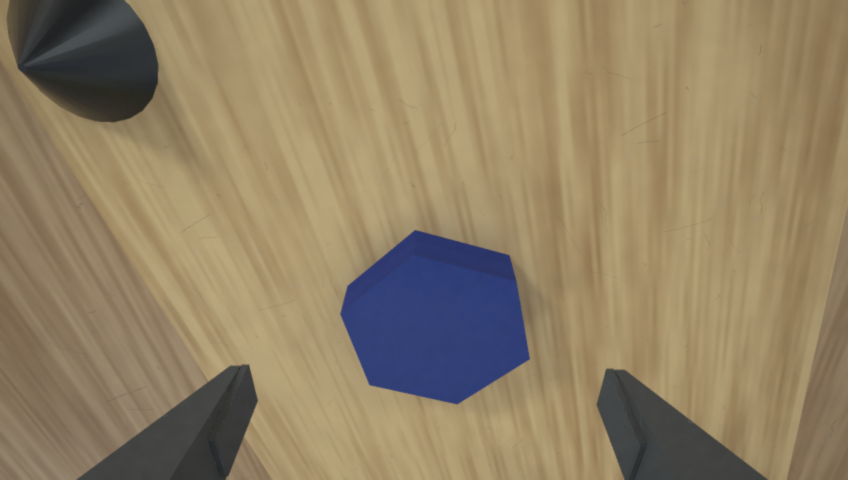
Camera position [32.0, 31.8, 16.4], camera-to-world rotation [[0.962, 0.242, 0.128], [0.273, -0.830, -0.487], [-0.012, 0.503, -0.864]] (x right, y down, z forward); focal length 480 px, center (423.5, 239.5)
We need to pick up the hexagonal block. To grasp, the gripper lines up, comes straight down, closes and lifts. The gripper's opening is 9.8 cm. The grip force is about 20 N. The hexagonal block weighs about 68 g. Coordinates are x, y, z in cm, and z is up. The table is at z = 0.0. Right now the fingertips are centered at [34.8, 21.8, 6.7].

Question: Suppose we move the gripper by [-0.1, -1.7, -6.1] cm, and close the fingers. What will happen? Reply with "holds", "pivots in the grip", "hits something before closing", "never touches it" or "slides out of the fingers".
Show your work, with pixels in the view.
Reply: Open fingertips: [295, 297] and [534, 300]
Their height above the table: 0.6 cm
Way in: clear.
The fingers overlap it by 1.2 cm from their tips.
Width at the pads: 7.2 cm
Once gripped, the pads press on it about 5° from head-on.
Weight: about 68 g
Center of mass: [437, 322], 1.0 cm horizontally from the middle of where it's gripped
The pads can hold that.
Answer: holds

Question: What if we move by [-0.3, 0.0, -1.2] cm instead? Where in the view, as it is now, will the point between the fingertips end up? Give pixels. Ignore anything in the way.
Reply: [417, 351]
